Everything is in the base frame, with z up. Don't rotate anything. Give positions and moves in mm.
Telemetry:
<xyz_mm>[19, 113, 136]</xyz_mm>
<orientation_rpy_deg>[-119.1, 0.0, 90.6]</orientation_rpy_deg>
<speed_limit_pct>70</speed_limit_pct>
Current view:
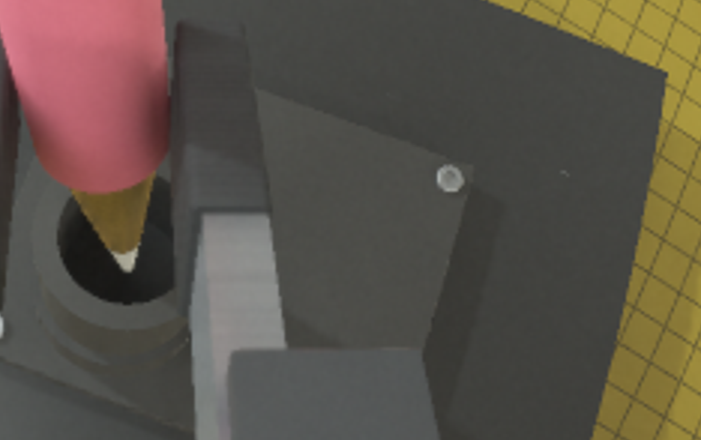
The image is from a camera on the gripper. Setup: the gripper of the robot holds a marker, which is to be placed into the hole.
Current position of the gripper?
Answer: [19, 113, 136]

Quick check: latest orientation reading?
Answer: [-119.1, 0.0, 90.6]

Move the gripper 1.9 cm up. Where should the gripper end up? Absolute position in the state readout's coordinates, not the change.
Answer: [19, 113, 155]
